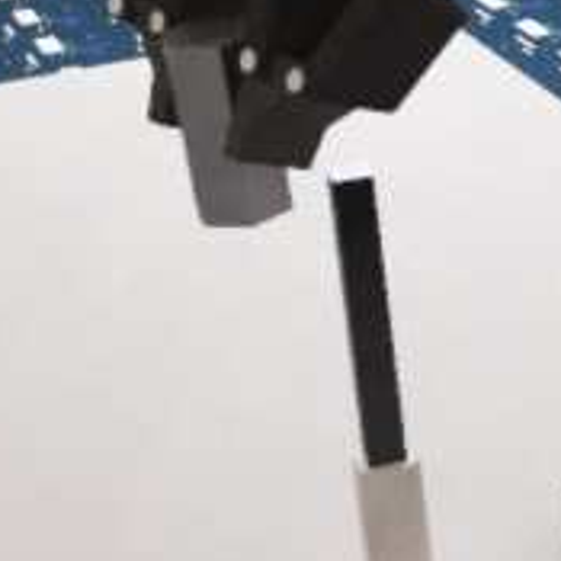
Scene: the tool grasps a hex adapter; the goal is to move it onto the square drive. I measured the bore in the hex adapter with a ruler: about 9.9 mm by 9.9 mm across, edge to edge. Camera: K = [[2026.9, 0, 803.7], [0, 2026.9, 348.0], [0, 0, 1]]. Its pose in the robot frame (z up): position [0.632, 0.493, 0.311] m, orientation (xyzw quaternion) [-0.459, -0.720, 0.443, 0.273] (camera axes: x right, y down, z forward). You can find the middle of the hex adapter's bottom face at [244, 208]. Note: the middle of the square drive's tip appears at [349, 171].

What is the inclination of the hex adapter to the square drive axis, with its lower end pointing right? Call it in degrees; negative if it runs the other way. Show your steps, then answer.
Lower end at [244, 208]
30 mm back along its center line: [220, 79]
If it were straight, that would be at [224, 78]
The difference has a component of 4.5 px left
At about 4.89 px/mm, that's 4.5 / 4.89 = 0.9 mm
Its top leans asin(0.9 / 30) = 2° that way, so its lower end points right
So: 2

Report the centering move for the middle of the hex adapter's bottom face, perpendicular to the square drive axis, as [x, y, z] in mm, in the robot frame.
[-30.2, 5.3, 0.0]

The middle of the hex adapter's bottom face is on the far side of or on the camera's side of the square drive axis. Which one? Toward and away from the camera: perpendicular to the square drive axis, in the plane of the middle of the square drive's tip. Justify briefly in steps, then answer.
Lower end at [244, 208], square drive at [349, 171]
Gap along the axis ≈ 1.6 mm
Pushed straight on, it lands at [245, 215]
Its miss has a component of 32.4 px towards the camera
Scale that way ≈ 1.68 px/mm
Offset = 32.4 / 1.68 = 19.3 mm
So: camera's side

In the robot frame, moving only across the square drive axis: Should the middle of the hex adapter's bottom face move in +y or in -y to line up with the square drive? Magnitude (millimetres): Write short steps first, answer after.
Move right ≈ 23.8 mm, along [-0.65, 0.76, 0.00]
Move away from the camera ≈ 19.3 mm, along [-0.76, -0.65, 0.00]
y: 23.8 × 0.76 + 19.3 × -0.65 = 5.5 mm
So: +y, 5.5 mm

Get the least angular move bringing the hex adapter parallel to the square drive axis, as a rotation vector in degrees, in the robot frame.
[-1, -2, 0]

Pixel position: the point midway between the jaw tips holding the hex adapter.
[228, 145]

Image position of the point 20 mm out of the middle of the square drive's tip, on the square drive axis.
[339, 88]

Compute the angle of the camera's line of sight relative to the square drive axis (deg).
68°

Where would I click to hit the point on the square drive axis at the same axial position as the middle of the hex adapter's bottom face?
[348, 164]

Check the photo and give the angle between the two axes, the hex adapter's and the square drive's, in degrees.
2°
